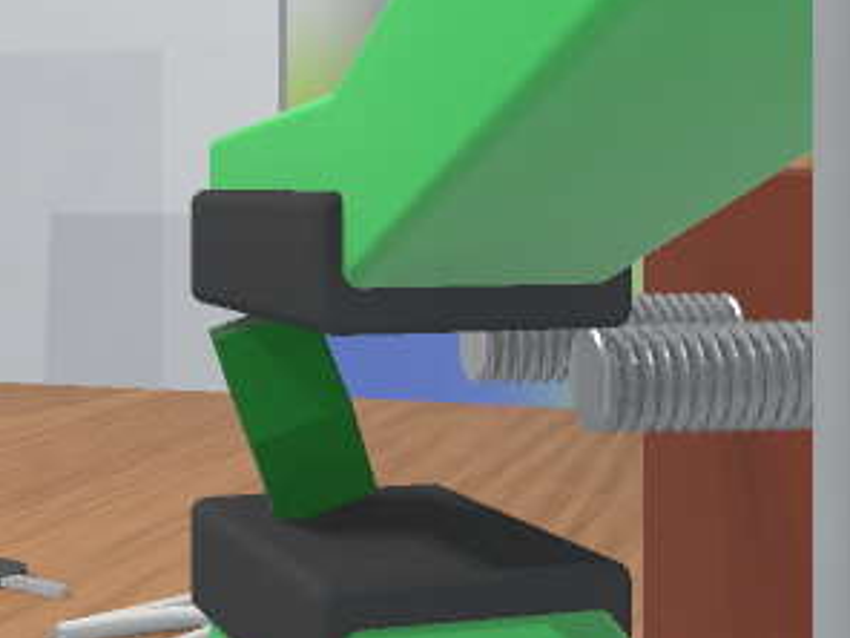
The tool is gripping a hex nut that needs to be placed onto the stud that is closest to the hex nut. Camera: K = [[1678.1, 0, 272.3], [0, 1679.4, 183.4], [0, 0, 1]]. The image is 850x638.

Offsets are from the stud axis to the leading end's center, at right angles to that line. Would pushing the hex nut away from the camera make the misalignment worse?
No
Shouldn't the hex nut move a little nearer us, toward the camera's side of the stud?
No
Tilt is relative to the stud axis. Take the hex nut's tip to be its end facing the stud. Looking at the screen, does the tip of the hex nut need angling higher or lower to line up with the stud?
Lower
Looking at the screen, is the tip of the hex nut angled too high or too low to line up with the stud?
Too high
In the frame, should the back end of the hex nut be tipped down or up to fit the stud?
up
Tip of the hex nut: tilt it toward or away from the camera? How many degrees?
Away, 7°
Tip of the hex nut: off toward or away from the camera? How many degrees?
Toward, 7°
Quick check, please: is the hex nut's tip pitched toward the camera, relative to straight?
Yes
